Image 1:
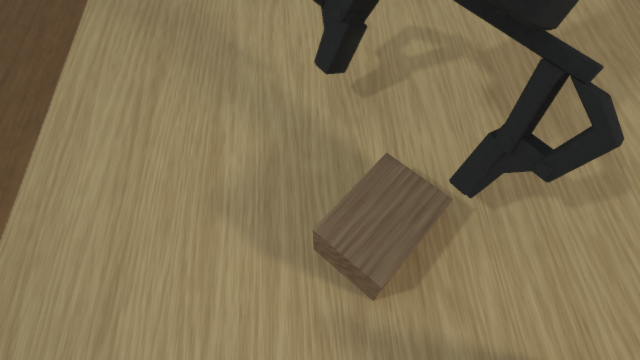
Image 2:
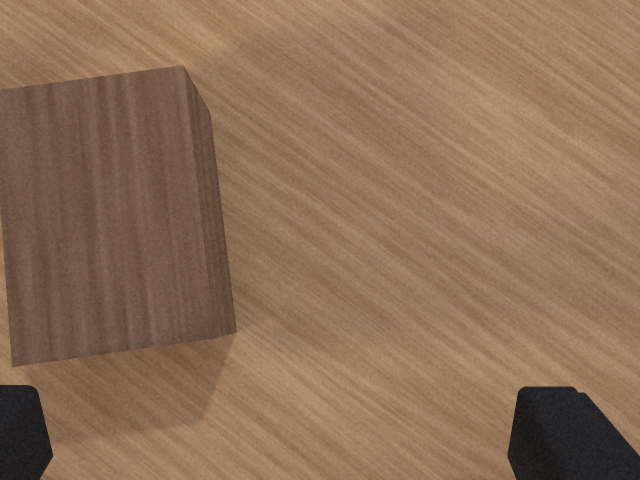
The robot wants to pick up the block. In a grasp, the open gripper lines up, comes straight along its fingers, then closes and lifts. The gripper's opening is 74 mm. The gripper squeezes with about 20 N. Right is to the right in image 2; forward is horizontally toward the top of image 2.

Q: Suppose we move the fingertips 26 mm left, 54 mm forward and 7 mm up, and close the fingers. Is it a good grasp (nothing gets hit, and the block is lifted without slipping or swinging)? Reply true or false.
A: false
